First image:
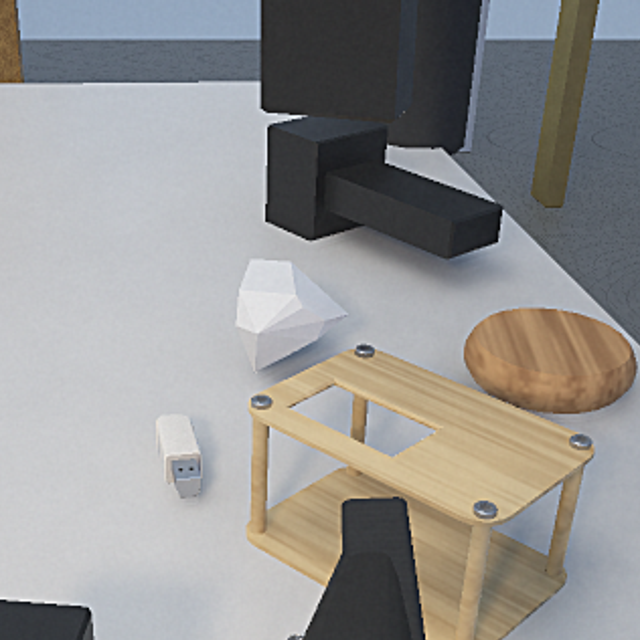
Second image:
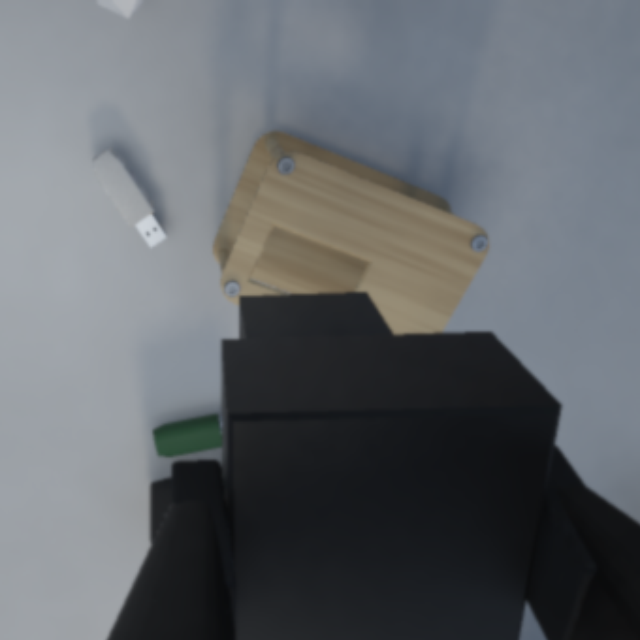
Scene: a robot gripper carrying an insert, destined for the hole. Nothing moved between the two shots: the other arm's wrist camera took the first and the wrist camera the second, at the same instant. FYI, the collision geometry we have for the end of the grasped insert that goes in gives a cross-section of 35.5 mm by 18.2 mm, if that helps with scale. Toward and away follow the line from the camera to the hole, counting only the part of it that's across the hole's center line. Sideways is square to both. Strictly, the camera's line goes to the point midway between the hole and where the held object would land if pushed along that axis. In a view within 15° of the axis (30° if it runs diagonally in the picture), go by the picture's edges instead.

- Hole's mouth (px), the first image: [362, 415]
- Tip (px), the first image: [336, 111]
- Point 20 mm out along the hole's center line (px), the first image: [367, 353]
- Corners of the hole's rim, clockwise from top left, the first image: [286, 404], [334, 380], [439, 427], [392, 455]
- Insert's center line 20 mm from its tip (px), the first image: [339, 29]
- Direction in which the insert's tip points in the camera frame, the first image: [-0.01, 0.86, 0.50]
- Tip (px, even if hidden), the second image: [301, 323]
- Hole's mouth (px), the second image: [309, 271]
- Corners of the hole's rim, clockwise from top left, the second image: [274, 226], [369, 262], [343, 314], [250, 280]
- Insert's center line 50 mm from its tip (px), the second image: [324, 389]
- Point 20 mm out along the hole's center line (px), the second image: [318, 288]
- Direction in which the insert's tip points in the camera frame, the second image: [0.05, -0.45, 0.89]
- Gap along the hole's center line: 82 mm
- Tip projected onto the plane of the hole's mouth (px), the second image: [266, 244]
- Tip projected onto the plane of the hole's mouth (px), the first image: [320, 388]
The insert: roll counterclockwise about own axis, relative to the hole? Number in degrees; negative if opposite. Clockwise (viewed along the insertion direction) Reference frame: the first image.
23
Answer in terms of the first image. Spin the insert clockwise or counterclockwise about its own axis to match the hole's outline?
Clockwise
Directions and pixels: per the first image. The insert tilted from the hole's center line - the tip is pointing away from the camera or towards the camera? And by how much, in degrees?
Towards, 3°
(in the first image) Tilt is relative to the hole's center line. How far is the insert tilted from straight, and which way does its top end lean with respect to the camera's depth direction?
3 degrees, top end away from the camera
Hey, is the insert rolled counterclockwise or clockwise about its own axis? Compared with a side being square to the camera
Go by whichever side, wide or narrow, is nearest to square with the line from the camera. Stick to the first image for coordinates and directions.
Clockwise
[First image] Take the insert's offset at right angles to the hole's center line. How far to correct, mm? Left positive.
-13 mm
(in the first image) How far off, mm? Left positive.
13 mm
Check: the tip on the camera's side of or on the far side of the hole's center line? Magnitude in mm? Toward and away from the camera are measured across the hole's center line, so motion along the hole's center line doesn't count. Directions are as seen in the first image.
Far side, 15 mm
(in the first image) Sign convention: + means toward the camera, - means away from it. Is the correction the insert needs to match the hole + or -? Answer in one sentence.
The correction is +.
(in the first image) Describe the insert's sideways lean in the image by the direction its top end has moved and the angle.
Left, 2°
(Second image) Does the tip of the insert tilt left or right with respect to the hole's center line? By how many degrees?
Right, 1°
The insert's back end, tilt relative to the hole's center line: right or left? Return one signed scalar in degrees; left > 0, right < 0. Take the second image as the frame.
1
